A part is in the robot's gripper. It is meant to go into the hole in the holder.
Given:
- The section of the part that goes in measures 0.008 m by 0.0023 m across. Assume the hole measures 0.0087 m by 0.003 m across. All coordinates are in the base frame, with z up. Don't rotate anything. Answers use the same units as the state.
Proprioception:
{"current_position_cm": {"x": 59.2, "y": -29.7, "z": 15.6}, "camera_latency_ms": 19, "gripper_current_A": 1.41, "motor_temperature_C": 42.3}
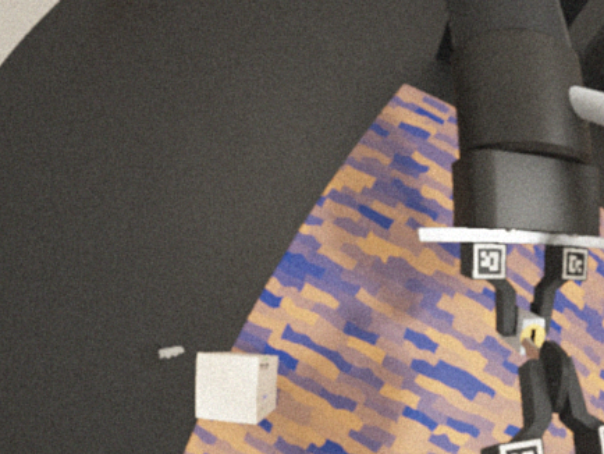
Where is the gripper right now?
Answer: {"x": 59.2, "y": -29.7, "z": 15.6}
